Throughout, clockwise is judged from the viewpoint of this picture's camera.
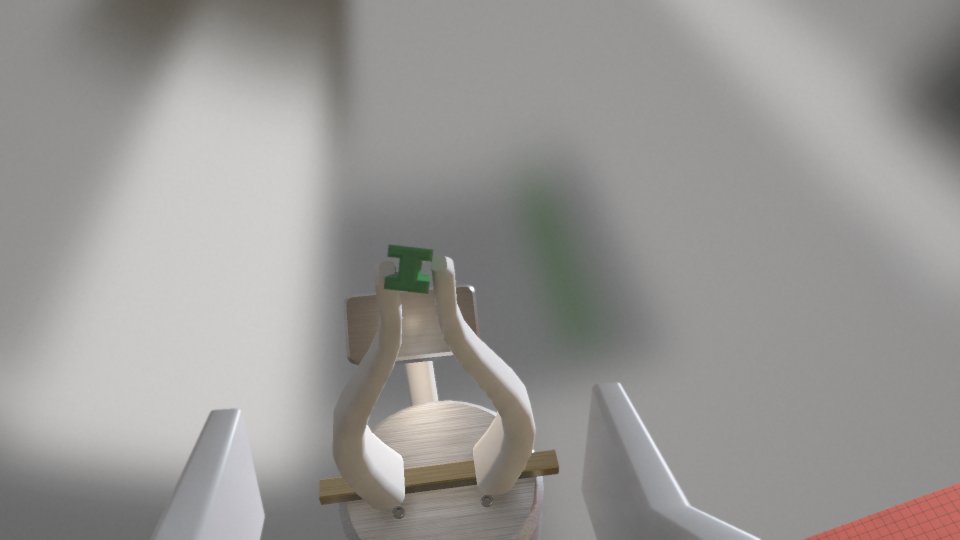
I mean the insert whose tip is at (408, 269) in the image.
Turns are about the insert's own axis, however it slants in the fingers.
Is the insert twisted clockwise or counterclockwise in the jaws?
clockwise
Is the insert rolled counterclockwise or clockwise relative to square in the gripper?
clockwise
